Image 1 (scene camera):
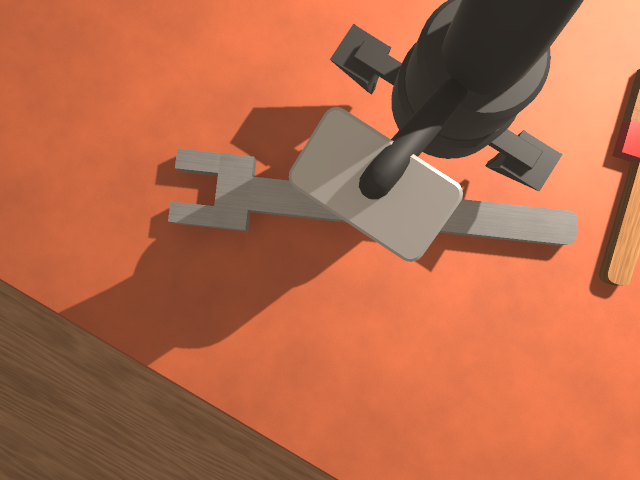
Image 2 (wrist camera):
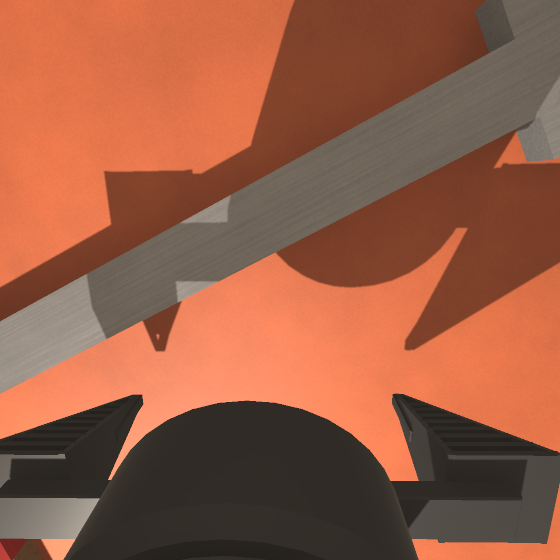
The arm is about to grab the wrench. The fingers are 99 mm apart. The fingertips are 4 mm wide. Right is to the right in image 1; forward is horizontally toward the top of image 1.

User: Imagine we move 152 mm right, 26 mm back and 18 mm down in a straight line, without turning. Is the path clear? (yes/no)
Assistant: no
